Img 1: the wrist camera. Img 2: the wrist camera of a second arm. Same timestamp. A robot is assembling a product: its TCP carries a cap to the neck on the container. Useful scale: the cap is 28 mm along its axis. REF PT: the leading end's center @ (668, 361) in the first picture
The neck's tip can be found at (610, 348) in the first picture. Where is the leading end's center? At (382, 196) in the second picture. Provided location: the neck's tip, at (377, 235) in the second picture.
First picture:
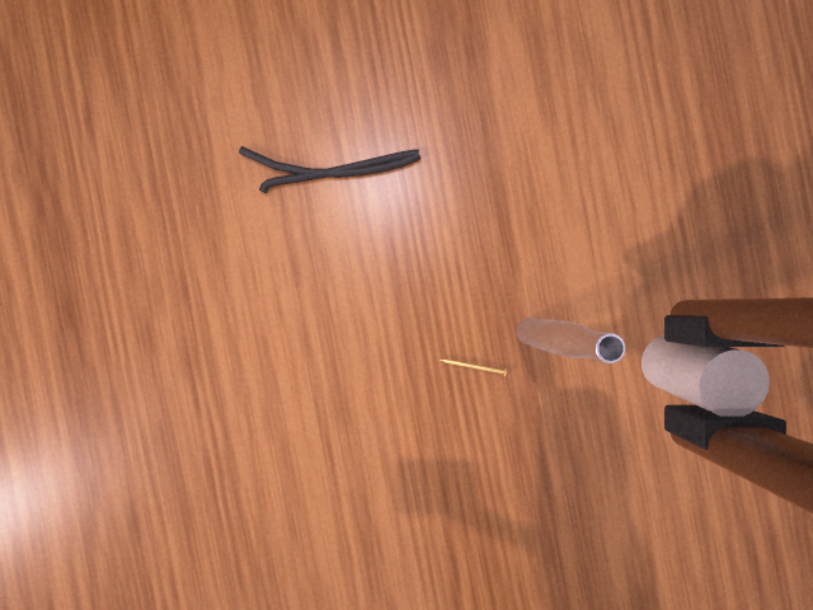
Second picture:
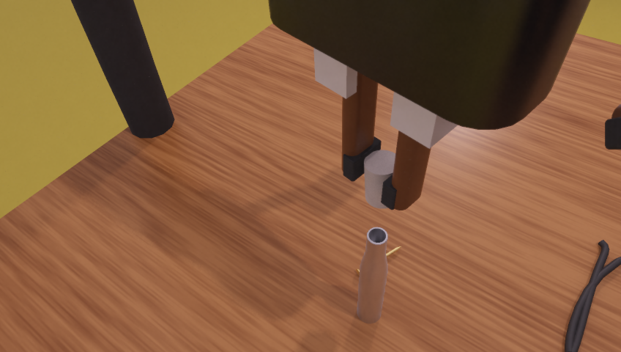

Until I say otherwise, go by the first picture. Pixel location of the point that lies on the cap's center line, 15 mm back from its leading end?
(699, 372)
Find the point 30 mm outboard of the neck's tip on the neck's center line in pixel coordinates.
(651, 356)
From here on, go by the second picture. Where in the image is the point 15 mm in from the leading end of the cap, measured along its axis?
(382, 178)
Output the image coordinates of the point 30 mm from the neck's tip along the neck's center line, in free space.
(380, 208)
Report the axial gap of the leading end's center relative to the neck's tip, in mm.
41.2 mm
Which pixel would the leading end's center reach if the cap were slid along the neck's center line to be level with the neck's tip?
(377, 234)
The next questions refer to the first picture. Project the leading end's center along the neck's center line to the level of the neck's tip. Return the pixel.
(609, 348)
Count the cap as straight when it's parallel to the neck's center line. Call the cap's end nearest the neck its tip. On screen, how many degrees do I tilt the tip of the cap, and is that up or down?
5°, down
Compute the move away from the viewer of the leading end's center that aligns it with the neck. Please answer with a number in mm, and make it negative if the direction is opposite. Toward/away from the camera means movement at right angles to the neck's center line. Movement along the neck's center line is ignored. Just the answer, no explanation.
+0.7
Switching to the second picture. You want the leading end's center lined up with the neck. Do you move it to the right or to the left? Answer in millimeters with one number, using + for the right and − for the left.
-0.3
